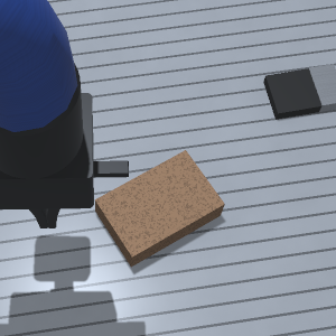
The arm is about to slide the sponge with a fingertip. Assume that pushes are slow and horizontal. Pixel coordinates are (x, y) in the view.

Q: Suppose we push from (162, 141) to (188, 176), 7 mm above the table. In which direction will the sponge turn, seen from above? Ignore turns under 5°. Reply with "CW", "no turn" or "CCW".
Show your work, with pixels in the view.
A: In the view, it goes mostly down.
The center of mass is at (158, 207).
The push's line passes right of the center of mass.
Pushing down, right of the center of mass, turns it clockwise.
Answer: CW
